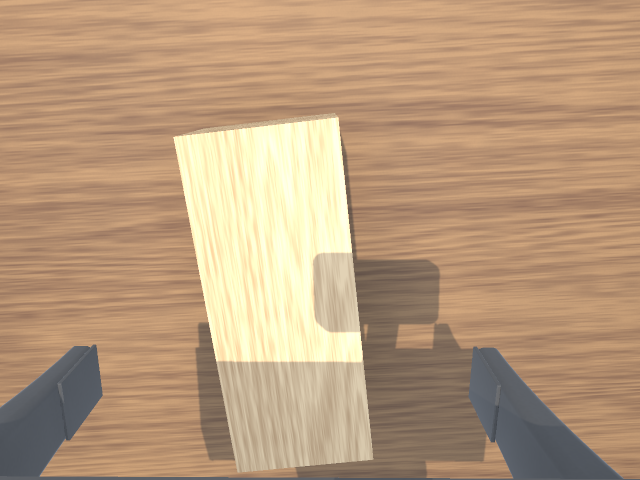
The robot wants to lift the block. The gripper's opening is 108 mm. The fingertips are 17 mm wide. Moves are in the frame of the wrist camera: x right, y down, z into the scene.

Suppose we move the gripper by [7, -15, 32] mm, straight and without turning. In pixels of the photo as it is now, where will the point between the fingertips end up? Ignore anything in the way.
[311, 306]

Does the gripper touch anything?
No

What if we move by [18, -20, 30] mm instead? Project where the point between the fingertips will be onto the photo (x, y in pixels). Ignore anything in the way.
[342, 290]

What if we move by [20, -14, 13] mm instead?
[351, 315]
